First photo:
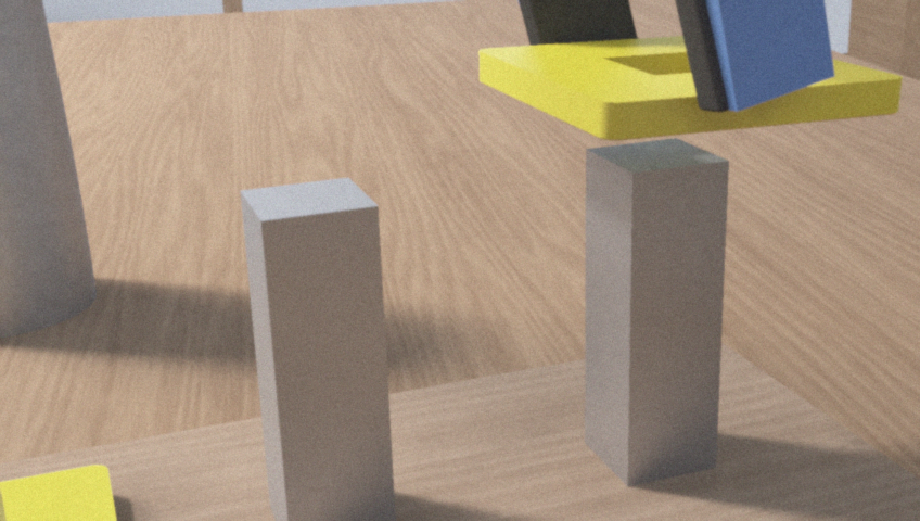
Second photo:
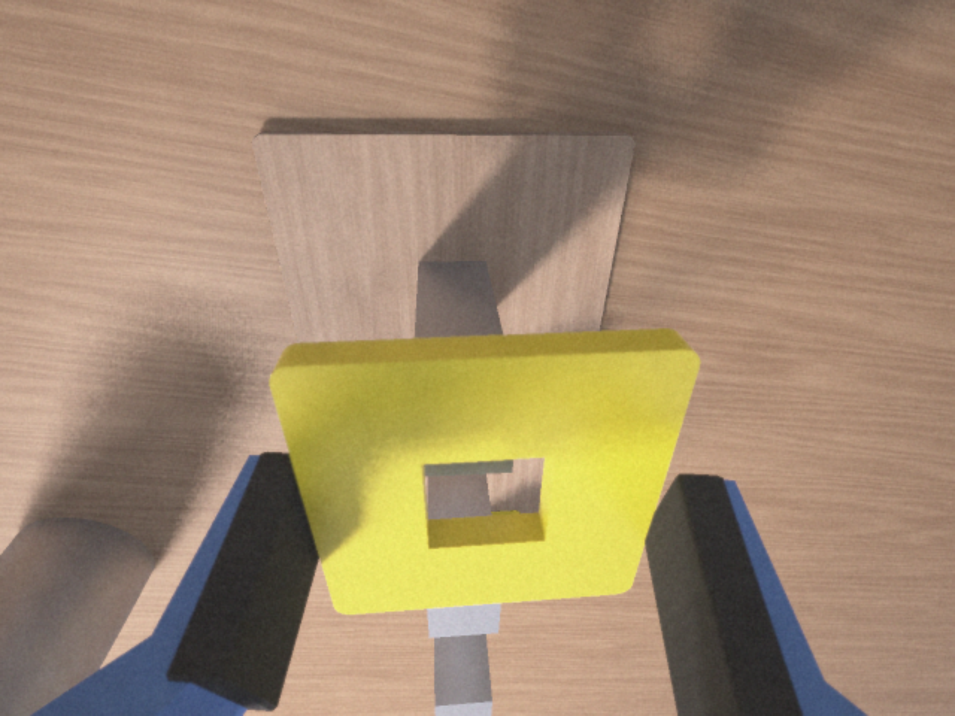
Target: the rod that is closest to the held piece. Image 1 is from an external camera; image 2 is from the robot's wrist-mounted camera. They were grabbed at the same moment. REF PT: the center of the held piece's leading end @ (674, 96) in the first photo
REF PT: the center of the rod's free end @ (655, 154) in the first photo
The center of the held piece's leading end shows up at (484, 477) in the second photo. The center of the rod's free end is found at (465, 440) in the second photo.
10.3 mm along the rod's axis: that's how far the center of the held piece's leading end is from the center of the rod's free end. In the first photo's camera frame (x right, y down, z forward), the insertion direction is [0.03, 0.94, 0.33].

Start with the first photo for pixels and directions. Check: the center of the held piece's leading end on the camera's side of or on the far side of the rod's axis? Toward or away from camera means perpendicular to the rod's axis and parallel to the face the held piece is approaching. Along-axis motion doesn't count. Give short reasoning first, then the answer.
The first photo: leading end at (674, 96), rod at (655, 154)
The second photo: leading end at (484, 477), rod at (465, 440)
Let g be the gap along the axis, d the offset away from the first photo's camera, and s the offset to the right in the first photo
s ≈ 3.0 mm
In the first photo it looks 9.7 mm out along the axis: 0.97 g + 0.25 d = 9.7
In the second photo it looks 2.5 mm across the axis (right is positive): -0.84 d + 0.54 s = 2.5
Solving: g = 10.3 mm, d = -1.0 mm
Answer: Camera's side
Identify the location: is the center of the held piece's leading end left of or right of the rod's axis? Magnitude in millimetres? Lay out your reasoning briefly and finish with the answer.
Leading end at (674, 96), rod at (655, 154)
Gap along the axis ≈ 10.3 mm
Pushed straight on, it lands at (673, 156)
Its miss has a component of 17.8 px right
Scale that way ≈ 5.98 px/mm
Offset = 17.8 / 5.98 = 3.0 mm
Answer: Right, 3.0 mm
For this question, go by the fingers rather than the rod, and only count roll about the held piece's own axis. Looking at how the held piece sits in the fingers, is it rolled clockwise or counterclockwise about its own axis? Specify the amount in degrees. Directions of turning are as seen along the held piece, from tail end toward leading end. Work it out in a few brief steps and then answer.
Across its leading end, its midline runs from (532, 107) to (806, 85)
Square in the fingers, that would run from (531, 107) to (807, 85)
So it's rolled about 1° counterclockwise
Answer: Counterclockwise, 1°
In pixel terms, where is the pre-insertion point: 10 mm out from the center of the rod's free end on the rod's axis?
(656, 96)
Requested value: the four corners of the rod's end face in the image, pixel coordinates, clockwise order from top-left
(585, 148), (676, 137), (729, 160), (632, 173)
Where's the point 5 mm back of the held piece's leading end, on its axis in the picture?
(676, 65)
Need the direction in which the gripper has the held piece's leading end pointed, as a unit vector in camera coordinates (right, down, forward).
[0.01, 0.95, 0.32]
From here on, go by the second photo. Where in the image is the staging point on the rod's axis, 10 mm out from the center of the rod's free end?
(468, 485)
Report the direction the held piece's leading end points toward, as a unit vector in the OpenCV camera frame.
[-0.08, -0.54, 0.84]
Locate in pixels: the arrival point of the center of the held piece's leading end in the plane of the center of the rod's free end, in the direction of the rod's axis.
(479, 430)
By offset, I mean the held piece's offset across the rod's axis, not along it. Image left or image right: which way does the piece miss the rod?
Image right
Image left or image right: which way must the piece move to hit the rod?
Image left
